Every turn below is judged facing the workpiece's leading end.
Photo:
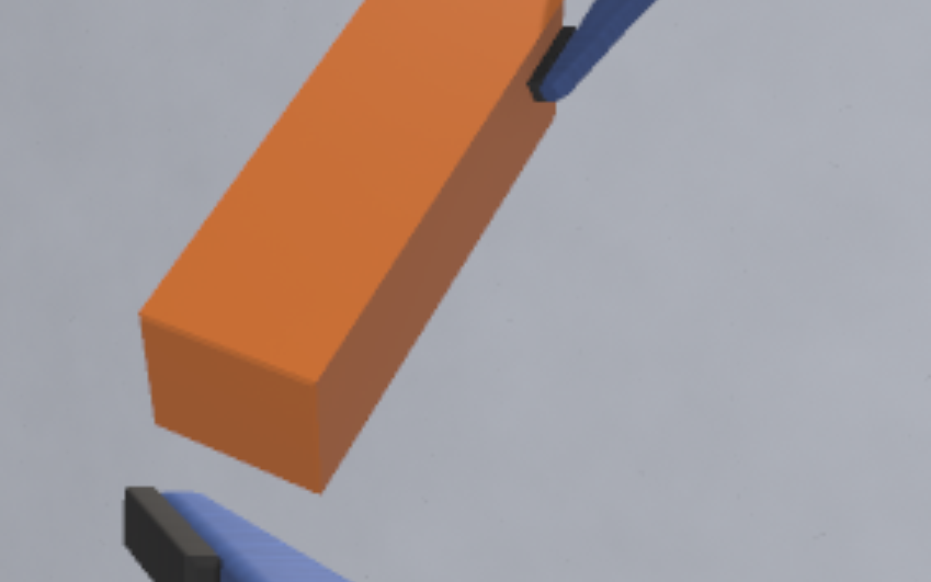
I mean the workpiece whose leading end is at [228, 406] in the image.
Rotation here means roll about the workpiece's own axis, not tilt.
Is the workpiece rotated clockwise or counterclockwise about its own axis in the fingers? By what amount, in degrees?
23 degrees clockwise
